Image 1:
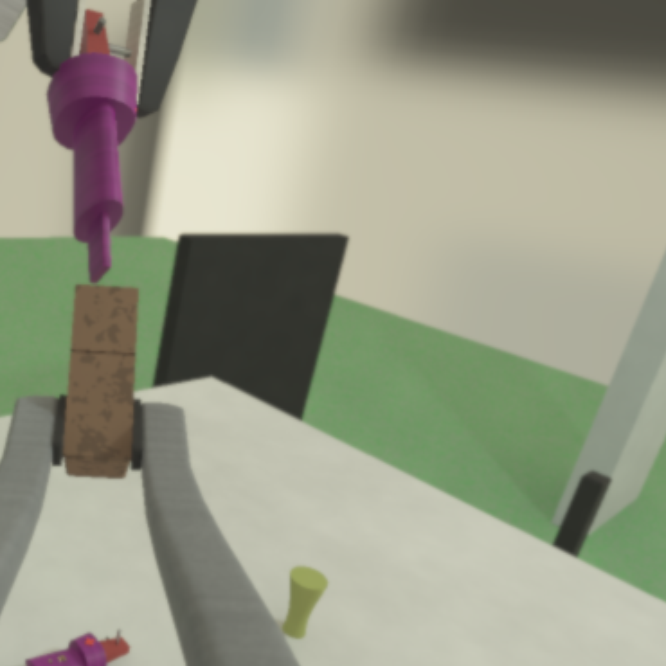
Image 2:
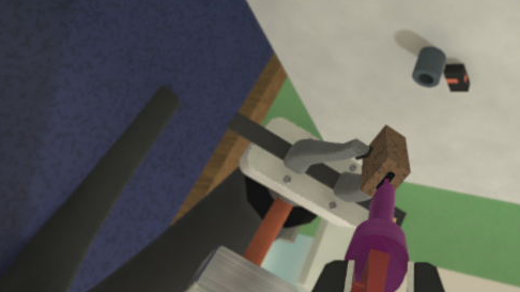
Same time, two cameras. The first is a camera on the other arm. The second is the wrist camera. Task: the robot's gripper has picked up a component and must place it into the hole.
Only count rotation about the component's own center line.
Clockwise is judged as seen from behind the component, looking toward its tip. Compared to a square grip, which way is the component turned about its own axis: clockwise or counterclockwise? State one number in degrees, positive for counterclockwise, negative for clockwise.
-15
